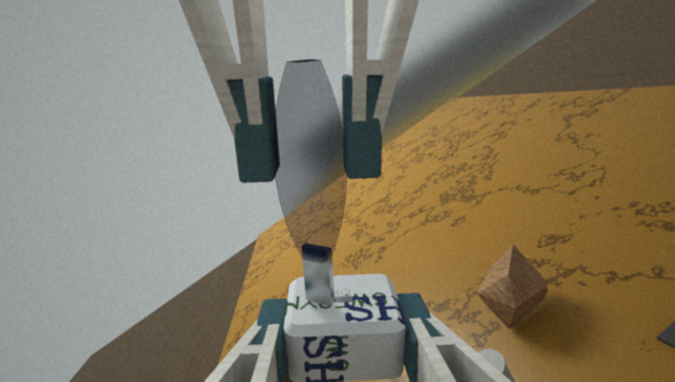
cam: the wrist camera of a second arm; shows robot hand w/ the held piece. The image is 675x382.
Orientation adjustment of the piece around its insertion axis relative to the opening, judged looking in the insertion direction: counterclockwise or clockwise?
counterclockwise

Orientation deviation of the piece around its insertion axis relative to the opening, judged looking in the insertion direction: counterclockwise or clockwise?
clockwise

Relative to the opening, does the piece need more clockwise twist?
No.

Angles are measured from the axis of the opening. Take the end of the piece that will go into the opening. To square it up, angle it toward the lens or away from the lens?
Away from the lens

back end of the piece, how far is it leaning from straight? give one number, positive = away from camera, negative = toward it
+4°

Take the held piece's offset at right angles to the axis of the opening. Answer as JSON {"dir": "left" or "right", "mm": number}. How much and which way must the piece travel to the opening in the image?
{"dir": "right", "mm": 4.8}

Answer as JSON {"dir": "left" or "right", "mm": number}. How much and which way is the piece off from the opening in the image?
{"dir": "left", "mm": 4.8}

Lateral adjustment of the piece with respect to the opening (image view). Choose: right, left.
Right

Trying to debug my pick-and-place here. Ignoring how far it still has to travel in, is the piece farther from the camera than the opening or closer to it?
Closer

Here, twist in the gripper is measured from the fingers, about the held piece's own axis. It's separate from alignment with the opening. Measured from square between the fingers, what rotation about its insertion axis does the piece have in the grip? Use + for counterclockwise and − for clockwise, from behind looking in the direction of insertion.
-29°

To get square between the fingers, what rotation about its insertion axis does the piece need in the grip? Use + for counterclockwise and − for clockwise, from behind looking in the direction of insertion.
29°

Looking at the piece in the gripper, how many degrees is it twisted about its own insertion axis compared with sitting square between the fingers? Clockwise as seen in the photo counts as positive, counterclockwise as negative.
29°
